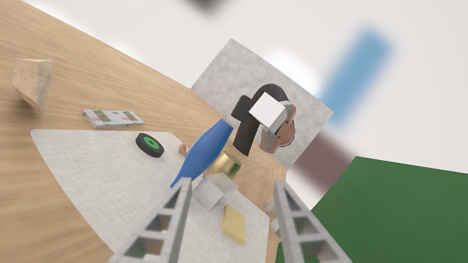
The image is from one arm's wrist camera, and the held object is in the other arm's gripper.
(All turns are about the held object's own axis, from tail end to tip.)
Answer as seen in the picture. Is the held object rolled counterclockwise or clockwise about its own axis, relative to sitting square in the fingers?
Clockwise
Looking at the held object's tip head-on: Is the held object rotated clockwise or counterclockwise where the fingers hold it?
Clockwise
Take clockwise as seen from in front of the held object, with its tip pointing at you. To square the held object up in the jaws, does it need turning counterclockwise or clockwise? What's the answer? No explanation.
Counterclockwise
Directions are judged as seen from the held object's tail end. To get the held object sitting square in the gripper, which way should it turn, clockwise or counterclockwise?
Clockwise
